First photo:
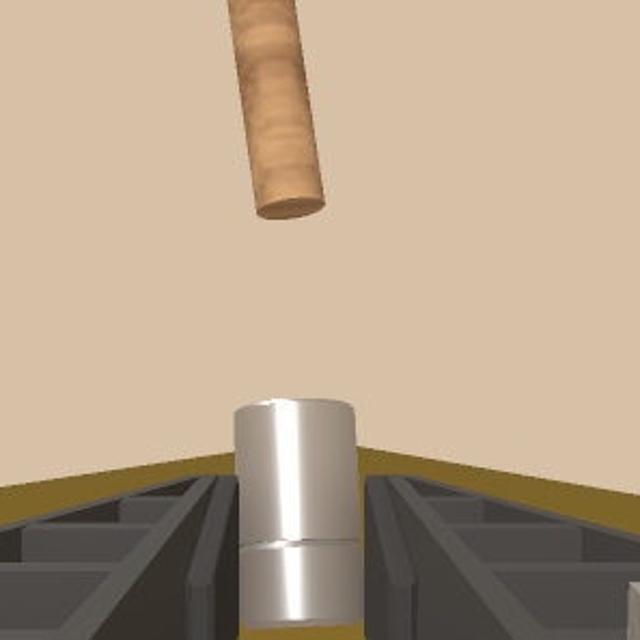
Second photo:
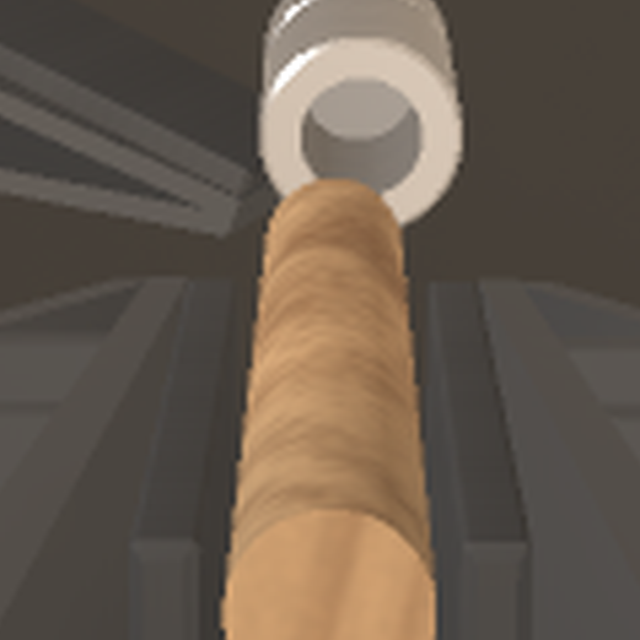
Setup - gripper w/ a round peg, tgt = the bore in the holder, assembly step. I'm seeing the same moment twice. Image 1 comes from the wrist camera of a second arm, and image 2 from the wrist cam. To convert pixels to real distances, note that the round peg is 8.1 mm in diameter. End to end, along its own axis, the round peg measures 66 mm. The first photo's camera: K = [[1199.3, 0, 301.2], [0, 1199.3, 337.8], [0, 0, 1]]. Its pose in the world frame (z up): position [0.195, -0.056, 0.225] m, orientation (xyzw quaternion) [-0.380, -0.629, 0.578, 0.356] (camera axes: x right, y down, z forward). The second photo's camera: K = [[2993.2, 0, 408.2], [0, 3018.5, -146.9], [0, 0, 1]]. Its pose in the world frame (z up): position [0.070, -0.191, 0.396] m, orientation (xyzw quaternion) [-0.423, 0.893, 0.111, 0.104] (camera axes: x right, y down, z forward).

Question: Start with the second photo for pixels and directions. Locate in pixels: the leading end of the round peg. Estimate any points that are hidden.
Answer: [333, 245]

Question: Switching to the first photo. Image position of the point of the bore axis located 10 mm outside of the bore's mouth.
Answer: [290, 323]

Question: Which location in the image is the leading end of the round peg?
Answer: [290, 209]

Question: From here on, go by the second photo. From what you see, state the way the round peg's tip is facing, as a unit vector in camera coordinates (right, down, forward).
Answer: [-0.02, -0.08, 1.00]

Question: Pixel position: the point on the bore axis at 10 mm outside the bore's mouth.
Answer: [363, 181]

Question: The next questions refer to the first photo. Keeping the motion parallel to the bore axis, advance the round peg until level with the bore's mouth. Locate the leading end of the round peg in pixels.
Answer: [299, 406]

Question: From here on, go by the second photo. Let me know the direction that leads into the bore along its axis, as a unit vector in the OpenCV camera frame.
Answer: [-0.03, -0.18, 0.98]

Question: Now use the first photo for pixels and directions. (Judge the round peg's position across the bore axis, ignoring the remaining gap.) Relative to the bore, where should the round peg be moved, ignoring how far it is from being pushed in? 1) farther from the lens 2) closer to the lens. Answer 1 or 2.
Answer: 1

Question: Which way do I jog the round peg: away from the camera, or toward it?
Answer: away

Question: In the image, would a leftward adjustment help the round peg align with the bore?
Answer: Yes

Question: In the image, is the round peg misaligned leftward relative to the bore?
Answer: No

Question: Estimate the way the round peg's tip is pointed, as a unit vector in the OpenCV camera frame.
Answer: [0.14, 0.97, -0.19]

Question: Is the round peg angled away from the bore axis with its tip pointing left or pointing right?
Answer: right

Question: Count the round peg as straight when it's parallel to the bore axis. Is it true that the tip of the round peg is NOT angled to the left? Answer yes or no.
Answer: yes

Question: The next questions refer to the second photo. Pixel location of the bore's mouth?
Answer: [361, 137]

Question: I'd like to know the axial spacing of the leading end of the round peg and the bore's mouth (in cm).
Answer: 2.33 cm

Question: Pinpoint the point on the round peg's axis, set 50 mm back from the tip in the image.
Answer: [331, 488]

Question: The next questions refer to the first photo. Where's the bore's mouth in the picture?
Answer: [293, 409]

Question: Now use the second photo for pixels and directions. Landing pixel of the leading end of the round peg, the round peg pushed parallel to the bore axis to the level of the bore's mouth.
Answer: [331, 137]

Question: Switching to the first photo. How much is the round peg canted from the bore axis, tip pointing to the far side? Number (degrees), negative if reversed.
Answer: 3

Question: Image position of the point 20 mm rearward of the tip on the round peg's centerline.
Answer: [267, 49]
